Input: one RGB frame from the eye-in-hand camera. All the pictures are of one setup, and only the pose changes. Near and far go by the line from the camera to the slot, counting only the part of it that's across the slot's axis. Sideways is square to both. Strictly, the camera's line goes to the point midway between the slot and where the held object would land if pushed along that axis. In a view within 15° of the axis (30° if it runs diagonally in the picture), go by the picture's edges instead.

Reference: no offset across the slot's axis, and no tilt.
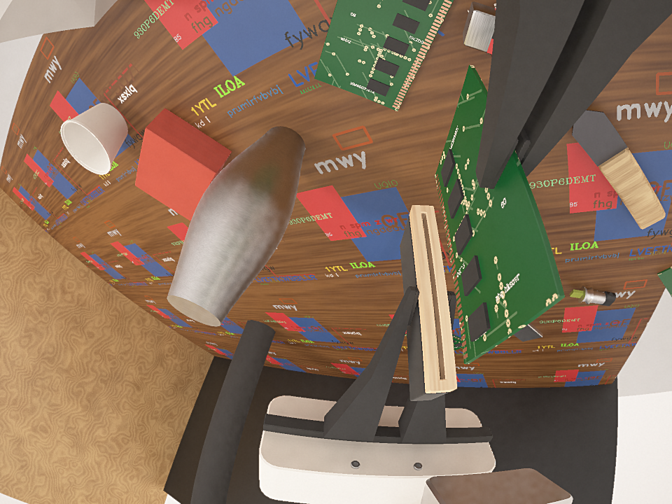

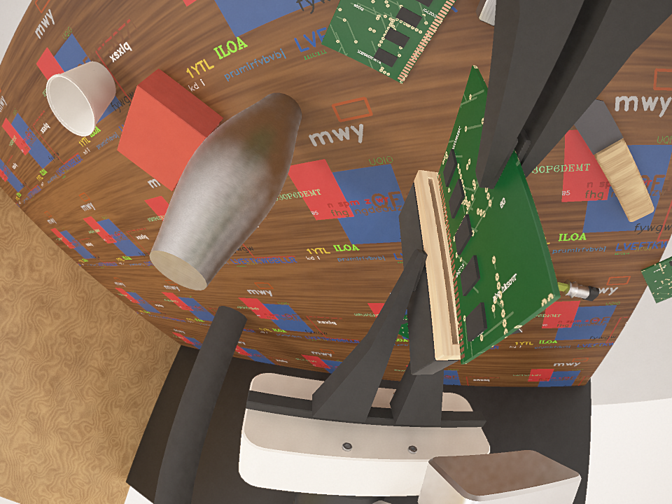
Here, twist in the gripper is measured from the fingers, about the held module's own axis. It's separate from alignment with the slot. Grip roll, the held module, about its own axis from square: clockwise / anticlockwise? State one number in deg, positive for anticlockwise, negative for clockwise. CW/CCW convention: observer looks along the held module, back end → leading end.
-1.6

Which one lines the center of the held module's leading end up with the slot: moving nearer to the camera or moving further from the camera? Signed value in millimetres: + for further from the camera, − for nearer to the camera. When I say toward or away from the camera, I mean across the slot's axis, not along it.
9.9

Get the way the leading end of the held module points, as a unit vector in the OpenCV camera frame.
[-0.02, 0.51, 0.86]

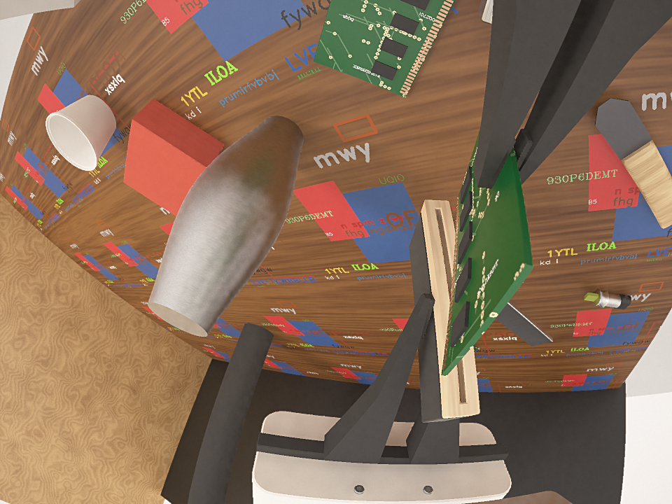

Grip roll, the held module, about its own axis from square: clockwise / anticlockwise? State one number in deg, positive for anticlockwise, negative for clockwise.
-14.8

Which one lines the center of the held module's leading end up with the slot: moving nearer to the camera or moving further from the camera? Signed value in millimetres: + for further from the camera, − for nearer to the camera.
-3.7

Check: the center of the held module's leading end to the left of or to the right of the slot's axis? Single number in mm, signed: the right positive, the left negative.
-3.8

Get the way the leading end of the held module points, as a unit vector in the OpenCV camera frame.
[-0.03, 0.63, 0.78]

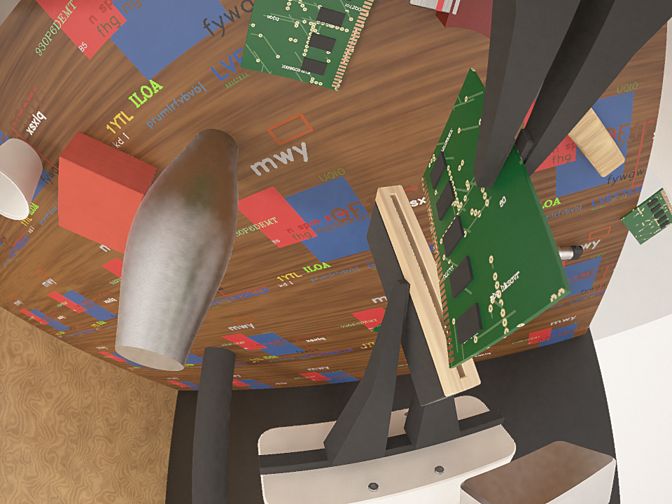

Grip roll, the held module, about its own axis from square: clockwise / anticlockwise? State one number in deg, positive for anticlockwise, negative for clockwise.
0.1

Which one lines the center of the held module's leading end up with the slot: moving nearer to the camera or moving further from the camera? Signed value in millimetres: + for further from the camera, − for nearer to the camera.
-3.1

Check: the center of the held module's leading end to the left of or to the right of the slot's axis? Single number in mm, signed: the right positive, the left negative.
0.5

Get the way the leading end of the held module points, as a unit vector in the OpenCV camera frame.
[-0.14, 0.54, 0.83]

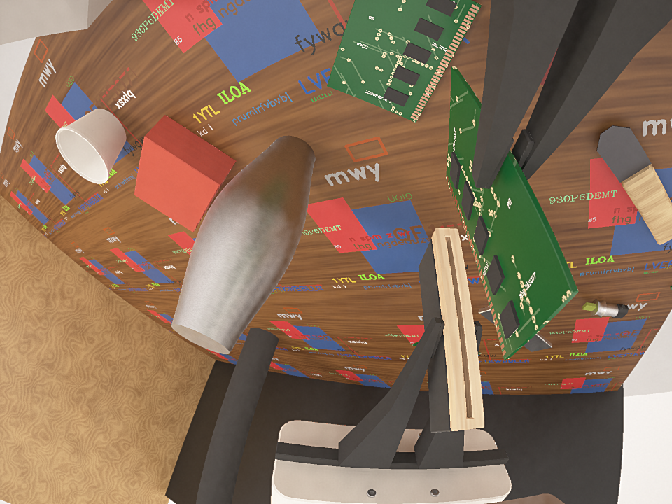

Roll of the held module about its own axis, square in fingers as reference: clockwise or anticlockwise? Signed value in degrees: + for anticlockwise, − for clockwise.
6.5

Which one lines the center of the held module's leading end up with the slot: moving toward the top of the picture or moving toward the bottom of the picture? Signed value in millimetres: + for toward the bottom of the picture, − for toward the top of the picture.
15.4

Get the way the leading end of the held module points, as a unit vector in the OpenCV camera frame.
[0.18, 0.51, 0.84]
